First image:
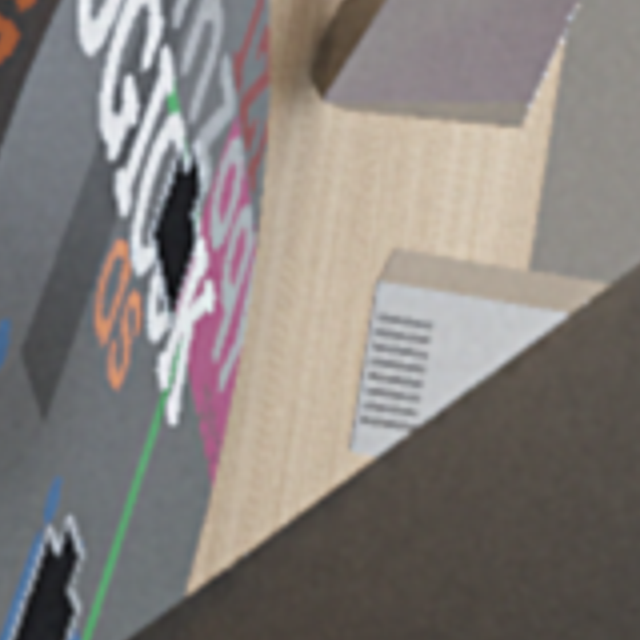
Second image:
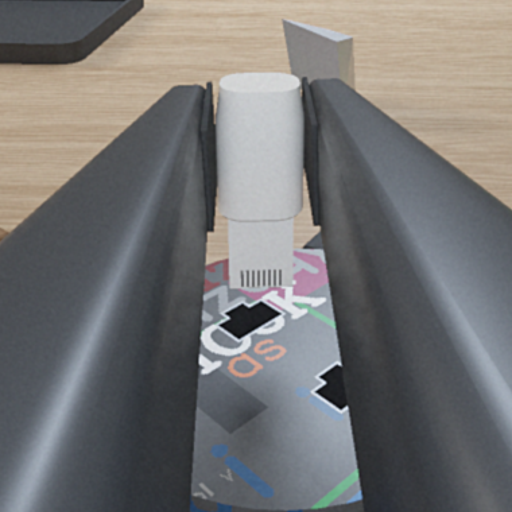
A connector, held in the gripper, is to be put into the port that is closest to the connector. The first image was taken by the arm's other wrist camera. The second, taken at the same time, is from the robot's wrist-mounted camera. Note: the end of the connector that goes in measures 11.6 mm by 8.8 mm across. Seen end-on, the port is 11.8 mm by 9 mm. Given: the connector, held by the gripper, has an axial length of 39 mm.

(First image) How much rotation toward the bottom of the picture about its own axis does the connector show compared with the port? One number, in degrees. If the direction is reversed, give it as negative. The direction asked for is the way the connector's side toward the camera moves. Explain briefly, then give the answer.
Across its tip, its midline runs from (356, 430) to (384, 263)
Matched to the port, that would run from (370, 389) to (370, 303)
So it's rolled about 40° toward the top of the picture
=> -40
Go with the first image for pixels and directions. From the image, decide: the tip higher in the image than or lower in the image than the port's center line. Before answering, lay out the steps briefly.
Tip at (370, 347), port at (175, 236)
Gap along the axis ≈ 15.0 mm
Pushed straight in, it lands at (135, 313)
Its miss has a component of 81.6 px toward the bottom of the picture
Scale that way ≈ 15.49 px/mm
Offset = 81.6 / 15.49 = 5.3 mm
=> lower
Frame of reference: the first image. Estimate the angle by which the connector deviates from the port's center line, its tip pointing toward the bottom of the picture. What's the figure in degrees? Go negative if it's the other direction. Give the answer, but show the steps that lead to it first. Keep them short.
Tip at (370, 347)
10 mm back along its center line: (525, 373)
If it were straight, that would be at (525, 370)
The difference has a component of 3.0 px toward the bottom of the picture
At about 15.69 px/mm, that's 3.0 / 15.69 = 0.2 mm
Its back end leans asin(0.2 / 10) = 1° that way, so its tip points toward the top of the picture
=> -1
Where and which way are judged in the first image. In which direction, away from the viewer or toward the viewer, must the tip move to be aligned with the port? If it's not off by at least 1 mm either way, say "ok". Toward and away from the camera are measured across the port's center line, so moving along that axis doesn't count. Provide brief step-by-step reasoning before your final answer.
The first image: tip at (370, 347), port at (175, 236)
The second image: tip at (261, 278), port at (250, 319)
Let g be the gap along the axis, d the offset away from the first image's camera, and s the offset downward in the first image
s ≈ 5.3 mm
In the first image it looks 13.1 mm out along the axis: 0.97 g + 0.22 d = 13.1
In the second image it looks 2.3 mm across the axis (right is positive): 0.38 d + 0.92 s = 2.3
Solving: g = 15.0 mm, d = -6.8 mm
=> away
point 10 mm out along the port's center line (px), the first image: (325, 259)
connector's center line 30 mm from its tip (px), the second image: (260, 130)
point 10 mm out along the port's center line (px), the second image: (248, 277)
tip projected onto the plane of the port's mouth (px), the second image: (263, 344)
